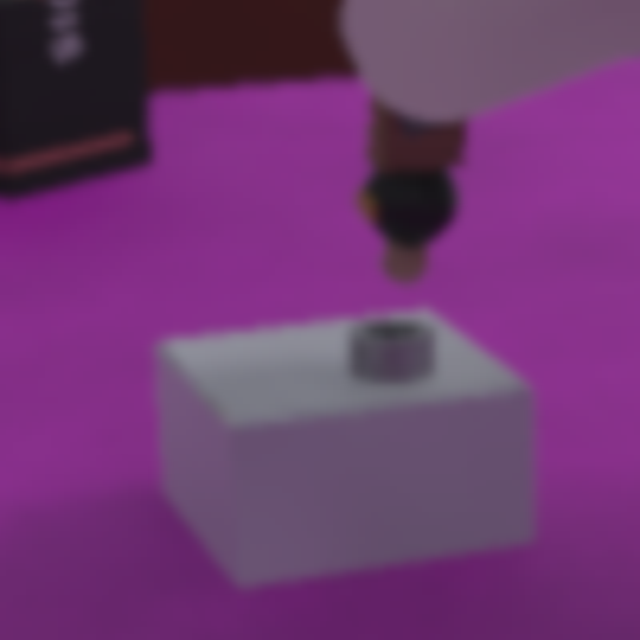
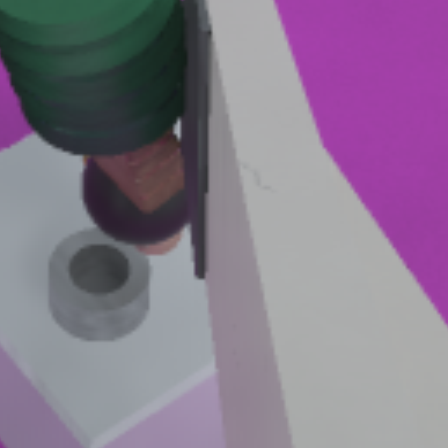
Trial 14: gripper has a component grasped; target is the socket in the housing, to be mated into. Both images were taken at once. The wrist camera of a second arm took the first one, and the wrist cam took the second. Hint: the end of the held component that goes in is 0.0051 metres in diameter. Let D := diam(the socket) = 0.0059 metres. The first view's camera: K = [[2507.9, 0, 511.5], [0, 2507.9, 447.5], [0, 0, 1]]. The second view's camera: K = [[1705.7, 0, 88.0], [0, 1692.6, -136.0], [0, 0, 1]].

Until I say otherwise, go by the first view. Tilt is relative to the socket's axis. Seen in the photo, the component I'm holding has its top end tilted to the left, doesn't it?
No

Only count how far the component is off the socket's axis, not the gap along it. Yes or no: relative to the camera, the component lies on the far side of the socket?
Yes

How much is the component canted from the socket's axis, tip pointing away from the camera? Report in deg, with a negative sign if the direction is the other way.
+13.0

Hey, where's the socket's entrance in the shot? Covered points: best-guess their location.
(391, 330)

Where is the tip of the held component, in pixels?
(403, 275)

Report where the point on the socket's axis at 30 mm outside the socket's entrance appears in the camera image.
(383, 60)

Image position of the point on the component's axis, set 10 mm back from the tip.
(411, 194)

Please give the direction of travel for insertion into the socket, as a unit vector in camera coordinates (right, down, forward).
[0.01, 0.95, 0.32]

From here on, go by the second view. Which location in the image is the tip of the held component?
(157, 235)

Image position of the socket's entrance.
(99, 268)

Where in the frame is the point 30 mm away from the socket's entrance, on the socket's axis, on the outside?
(100, 48)

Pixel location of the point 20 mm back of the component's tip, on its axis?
(121, 124)

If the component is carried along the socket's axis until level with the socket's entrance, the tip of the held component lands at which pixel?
(156, 267)

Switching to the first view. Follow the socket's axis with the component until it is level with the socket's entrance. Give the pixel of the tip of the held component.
(404, 317)

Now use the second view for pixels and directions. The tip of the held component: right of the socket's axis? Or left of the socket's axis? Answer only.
right
